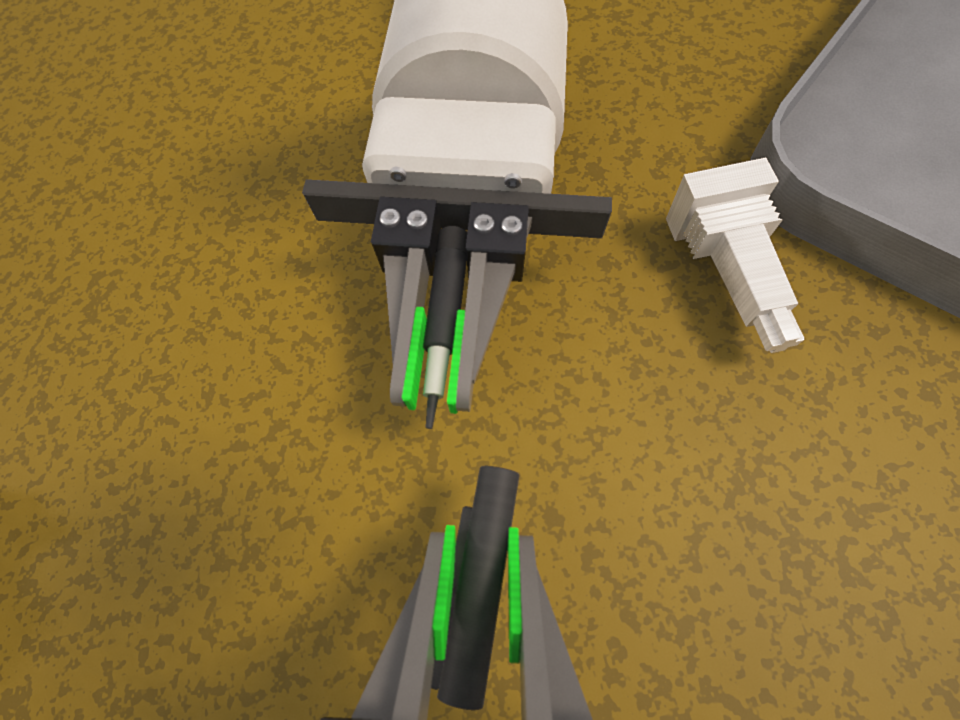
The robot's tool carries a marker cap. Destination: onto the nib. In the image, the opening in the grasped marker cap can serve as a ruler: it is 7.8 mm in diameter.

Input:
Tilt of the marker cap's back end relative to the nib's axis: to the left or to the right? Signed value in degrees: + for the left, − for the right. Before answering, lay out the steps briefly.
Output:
Leading end at [499, 470]
50 mm back along its center line: [461, 695]
If it were straight, that would be at [482, 699]
The difference has a component of 21.5 px to the left
At about 4.52 px/mm, that's 21.5 / 4.52 = 4.8 mm
Its back end leans asin(4.8 / 50) = 6° that way, so its leading end points to the right
Answer: +6

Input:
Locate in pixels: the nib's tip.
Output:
[428, 428]

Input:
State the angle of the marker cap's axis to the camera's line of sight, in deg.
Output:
81 degrees

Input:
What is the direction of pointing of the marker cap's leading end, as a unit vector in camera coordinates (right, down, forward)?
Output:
[0.19, -0.92, 0.36]

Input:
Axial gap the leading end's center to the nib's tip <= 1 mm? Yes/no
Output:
No

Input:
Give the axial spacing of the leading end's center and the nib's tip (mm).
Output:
9.3 mm

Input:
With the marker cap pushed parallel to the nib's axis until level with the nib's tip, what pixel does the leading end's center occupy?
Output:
[502, 434]
